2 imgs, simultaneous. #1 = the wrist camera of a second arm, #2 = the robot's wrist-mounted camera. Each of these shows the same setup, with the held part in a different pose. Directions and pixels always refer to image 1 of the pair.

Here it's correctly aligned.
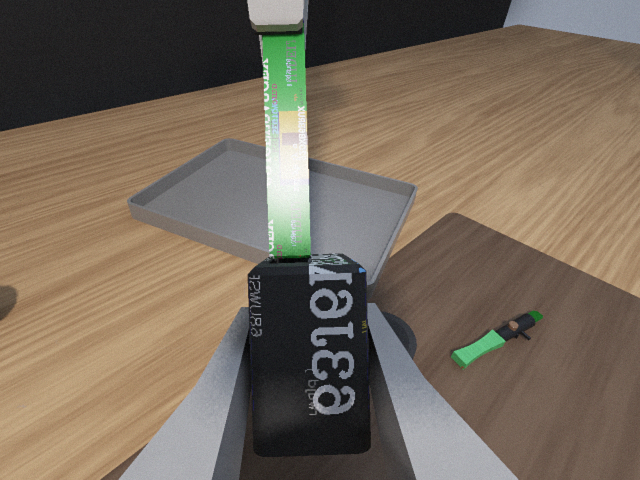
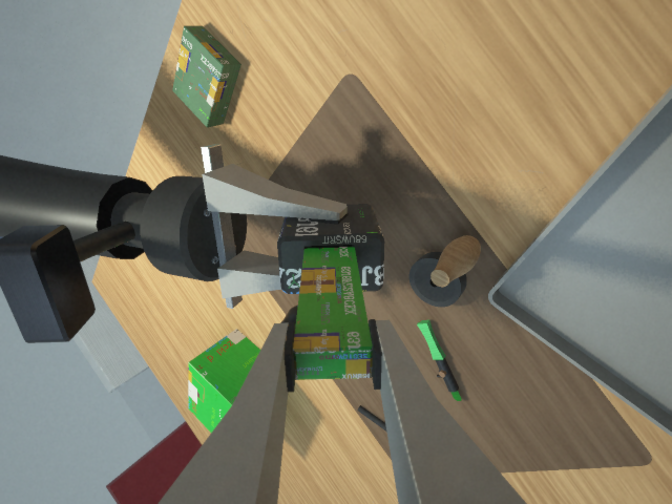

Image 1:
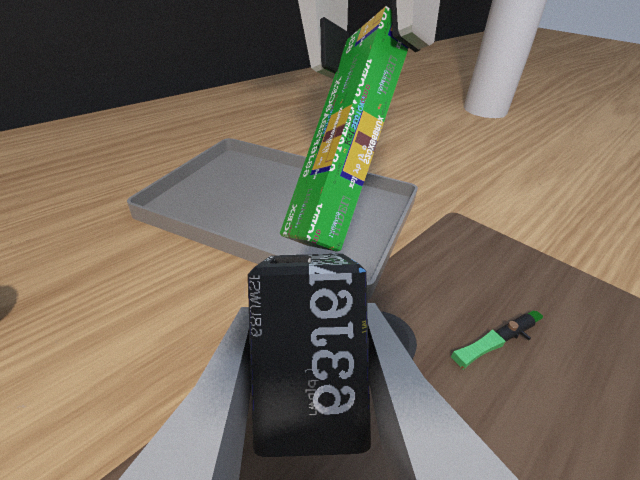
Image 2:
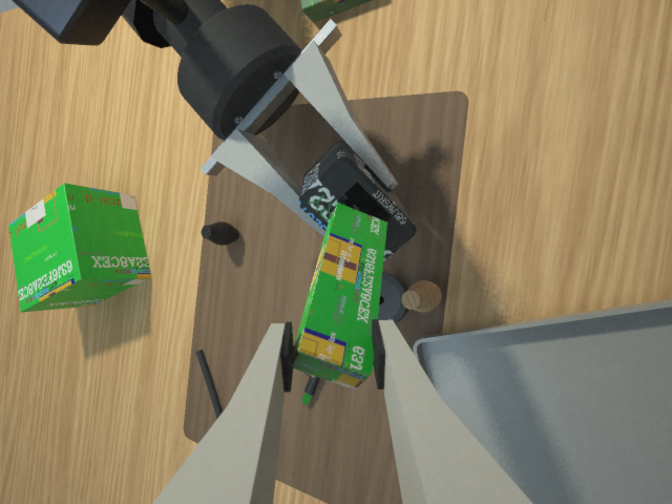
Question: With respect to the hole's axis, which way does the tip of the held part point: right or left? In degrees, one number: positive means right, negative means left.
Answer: -21
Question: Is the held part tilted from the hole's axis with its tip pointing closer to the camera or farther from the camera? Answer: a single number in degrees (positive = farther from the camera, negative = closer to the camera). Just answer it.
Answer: -6
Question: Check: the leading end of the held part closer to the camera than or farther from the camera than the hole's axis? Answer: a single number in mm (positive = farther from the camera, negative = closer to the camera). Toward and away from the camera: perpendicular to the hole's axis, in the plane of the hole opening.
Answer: -0.3
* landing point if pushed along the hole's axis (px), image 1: (307, 259)

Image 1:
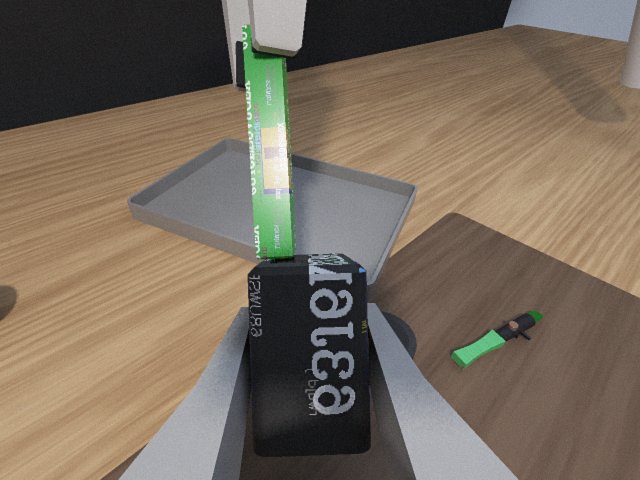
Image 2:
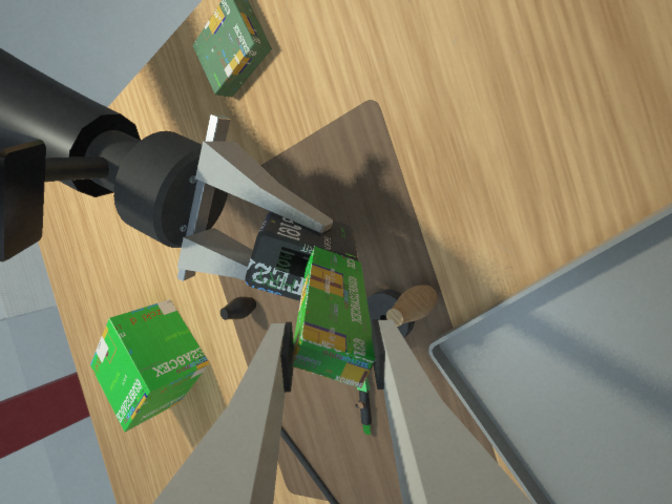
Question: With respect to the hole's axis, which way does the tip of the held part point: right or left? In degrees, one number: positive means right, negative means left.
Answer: 1
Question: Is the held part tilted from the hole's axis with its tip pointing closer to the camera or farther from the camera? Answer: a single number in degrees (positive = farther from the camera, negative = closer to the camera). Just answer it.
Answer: 1
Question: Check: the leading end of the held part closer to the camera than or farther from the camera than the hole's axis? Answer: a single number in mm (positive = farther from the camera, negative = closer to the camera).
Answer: 15.8
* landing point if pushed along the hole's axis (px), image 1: (278, 257)

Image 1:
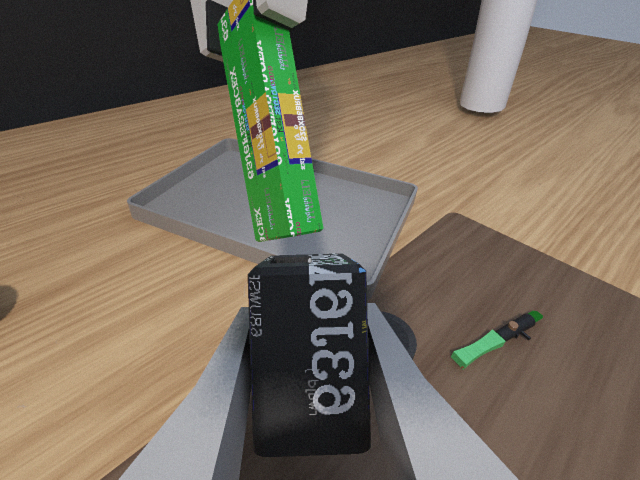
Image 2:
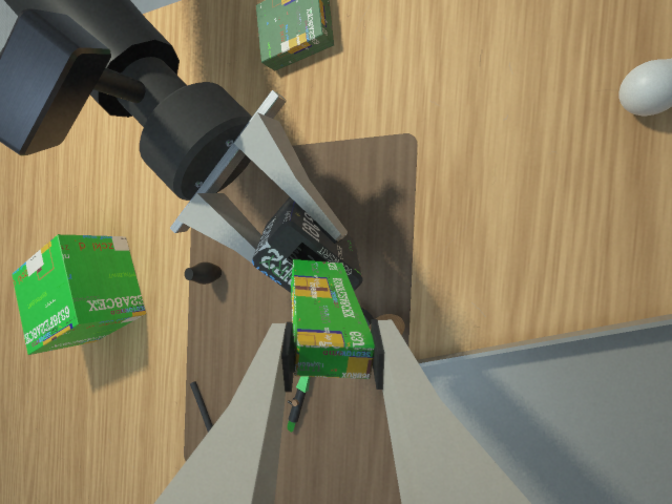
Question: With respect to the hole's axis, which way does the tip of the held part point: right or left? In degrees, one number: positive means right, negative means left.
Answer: 8
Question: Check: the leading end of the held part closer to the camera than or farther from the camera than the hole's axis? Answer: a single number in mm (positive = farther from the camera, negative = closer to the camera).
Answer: 1.9
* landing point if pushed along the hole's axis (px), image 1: (288, 259)

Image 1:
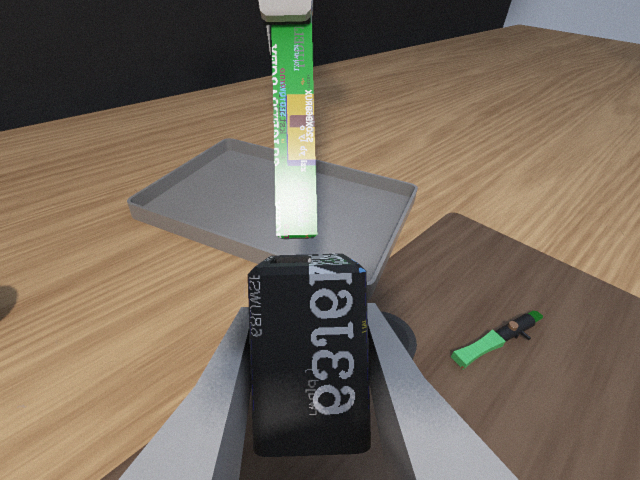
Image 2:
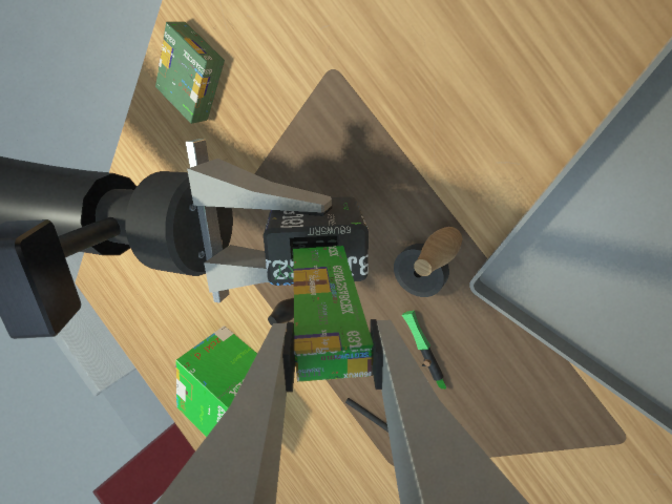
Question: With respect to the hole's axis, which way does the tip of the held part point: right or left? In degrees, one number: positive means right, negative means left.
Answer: 0
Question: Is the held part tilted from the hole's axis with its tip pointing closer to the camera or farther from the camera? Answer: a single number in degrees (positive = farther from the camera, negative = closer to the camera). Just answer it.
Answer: -2
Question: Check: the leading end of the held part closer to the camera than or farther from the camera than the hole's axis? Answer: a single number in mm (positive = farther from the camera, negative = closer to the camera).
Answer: 1.6
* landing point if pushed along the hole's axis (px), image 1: (298, 259)

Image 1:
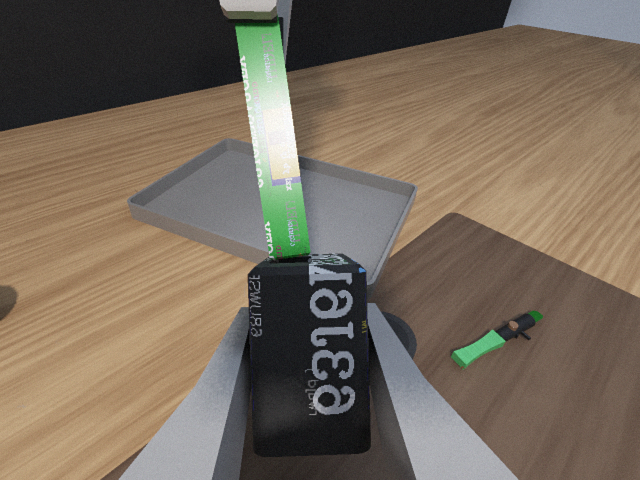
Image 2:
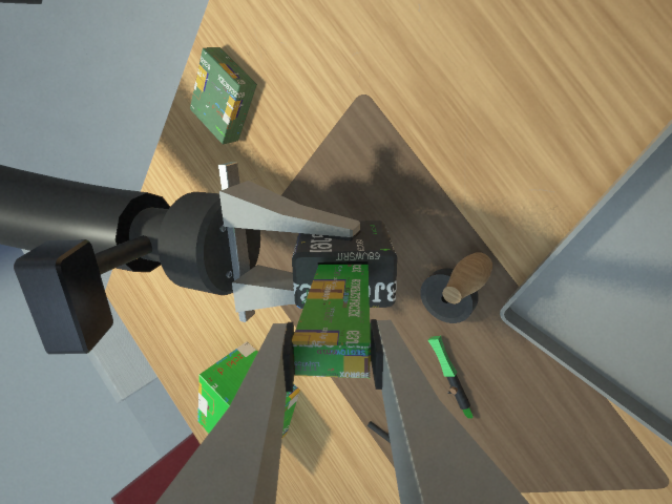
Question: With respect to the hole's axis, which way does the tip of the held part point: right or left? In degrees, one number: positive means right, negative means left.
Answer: 6
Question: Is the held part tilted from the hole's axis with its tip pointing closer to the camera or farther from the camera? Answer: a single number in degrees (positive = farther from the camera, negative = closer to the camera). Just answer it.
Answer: 4
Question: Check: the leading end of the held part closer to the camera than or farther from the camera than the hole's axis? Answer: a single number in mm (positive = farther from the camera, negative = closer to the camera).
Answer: 0.2
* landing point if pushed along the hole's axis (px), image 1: (292, 259)
